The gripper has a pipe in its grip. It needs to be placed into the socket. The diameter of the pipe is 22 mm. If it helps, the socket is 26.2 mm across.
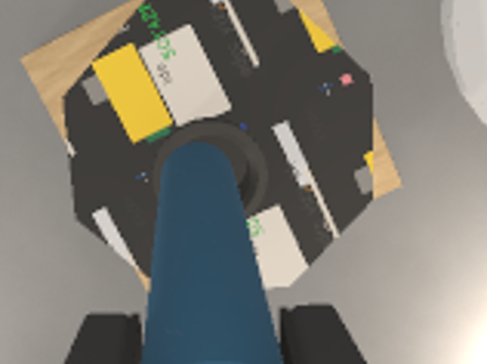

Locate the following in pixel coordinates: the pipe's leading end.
[197, 177]

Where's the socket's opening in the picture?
[210, 177]

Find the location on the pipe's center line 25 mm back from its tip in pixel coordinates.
[199, 200]

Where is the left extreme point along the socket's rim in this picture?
[168, 180]

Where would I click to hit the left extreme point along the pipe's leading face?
[161, 180]

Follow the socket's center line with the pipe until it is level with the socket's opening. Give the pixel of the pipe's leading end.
[197, 171]

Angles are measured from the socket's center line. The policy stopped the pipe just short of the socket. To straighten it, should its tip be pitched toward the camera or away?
Its tip should be pitched toward the camera.

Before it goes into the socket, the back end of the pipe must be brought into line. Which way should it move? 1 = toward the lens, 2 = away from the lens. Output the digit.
2

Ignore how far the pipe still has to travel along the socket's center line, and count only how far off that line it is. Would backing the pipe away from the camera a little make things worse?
No

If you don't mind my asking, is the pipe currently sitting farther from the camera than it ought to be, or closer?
closer
